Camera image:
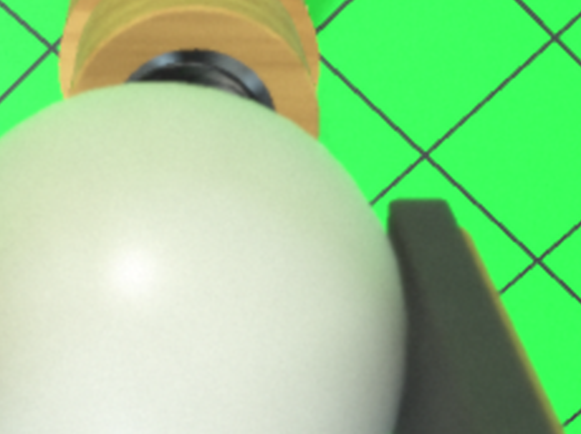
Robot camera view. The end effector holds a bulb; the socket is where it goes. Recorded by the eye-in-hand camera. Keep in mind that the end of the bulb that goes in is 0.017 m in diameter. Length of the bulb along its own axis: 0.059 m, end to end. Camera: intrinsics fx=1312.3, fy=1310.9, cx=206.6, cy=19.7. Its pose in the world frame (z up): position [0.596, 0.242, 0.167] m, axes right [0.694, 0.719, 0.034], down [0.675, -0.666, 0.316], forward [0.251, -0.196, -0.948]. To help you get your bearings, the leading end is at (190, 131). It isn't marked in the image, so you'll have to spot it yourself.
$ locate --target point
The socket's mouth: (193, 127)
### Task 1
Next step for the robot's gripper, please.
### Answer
Tilt the bulb's tail end 5° right, pivoting on its leading end. Then guide it straight in.

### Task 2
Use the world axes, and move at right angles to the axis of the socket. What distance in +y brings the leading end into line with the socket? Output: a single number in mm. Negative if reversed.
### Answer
0

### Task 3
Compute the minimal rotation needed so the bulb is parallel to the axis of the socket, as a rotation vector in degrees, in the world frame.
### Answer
[-4, 4, 0]

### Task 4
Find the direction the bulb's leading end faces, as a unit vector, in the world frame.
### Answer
[0.06, 0.07, -1.00]

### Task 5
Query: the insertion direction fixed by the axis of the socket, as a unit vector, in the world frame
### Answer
[0.00, 0.00, -1.00]

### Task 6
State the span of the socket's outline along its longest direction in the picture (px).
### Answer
168 px

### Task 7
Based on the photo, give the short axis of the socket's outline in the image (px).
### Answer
154 px

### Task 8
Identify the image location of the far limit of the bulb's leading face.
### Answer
(194, 196)

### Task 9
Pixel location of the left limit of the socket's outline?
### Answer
(109, 132)

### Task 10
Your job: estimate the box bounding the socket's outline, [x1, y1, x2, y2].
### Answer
[109, 48, 277, 203]

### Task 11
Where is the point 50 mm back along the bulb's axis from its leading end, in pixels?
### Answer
(142, 412)

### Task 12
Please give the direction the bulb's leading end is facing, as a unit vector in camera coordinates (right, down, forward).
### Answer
[0.06, -0.32, 0.95]

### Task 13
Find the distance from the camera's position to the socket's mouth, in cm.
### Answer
14.1 cm

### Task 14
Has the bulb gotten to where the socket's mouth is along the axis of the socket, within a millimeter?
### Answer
Yes

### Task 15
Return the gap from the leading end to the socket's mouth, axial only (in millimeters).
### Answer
1 mm

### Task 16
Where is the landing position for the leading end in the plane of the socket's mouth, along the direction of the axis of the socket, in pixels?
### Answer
(190, 128)
